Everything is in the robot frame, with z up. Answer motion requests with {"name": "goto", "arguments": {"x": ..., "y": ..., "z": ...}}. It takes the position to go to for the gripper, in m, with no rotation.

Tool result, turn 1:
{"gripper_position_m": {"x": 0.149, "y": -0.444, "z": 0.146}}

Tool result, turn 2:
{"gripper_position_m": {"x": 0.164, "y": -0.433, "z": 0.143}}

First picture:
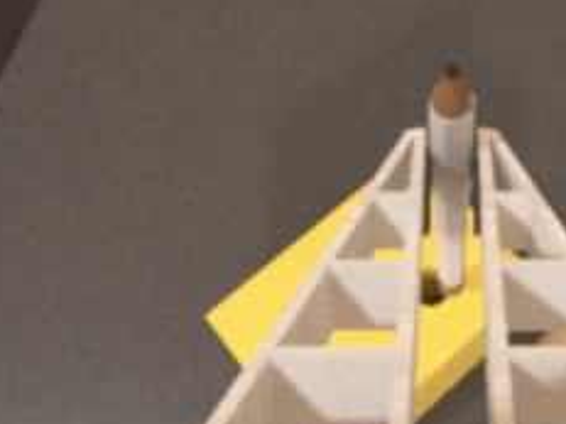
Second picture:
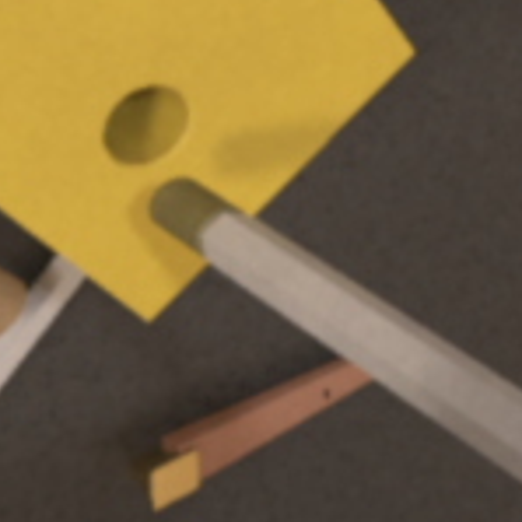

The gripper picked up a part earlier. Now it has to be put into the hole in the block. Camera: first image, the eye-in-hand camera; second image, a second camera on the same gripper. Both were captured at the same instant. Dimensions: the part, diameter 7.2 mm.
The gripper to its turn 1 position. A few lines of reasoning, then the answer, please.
Now at {"x": 0.164, "y": -0.433, "z": 0.143}
Move by {"x": -0.015, "y": -0.011, "z": 0.003}
x: 0.164 - 0.015 = 0.149
y: -0.433 - 0.011 = -0.444
z: 0.143 + 0.003 = 0.146
So: {"name": "goto", "arguments": {"x": 0.149, "y": -0.444, "z": 0.146}}
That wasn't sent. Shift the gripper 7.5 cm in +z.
{"name": "goto", "arguments": {"x": 0.164, "y": -0.433, "z": 0.218}}
